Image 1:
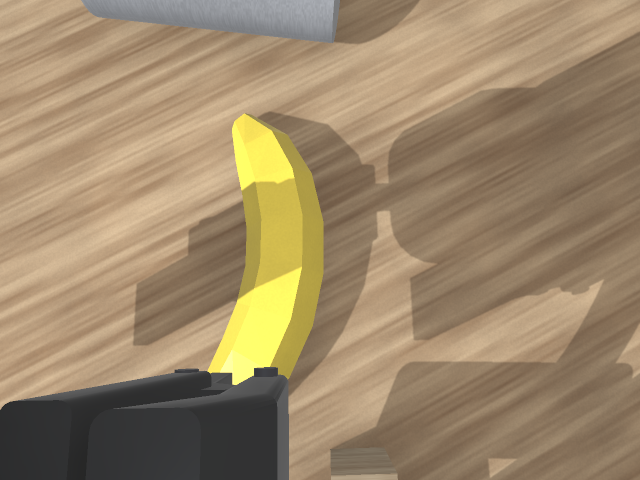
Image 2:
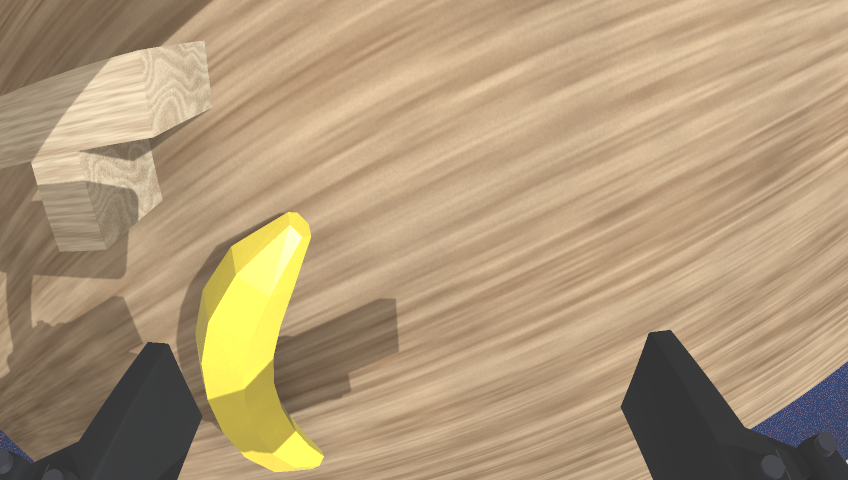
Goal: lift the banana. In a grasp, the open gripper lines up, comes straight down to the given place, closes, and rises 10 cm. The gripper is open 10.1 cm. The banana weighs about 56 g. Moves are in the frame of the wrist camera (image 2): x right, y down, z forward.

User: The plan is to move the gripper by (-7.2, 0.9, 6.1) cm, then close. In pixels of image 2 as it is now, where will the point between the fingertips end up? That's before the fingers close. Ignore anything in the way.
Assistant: (222, 347)

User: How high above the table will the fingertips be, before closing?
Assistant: 0.8 cm

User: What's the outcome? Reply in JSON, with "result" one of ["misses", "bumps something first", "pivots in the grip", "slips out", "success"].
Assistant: {"result": "success"}
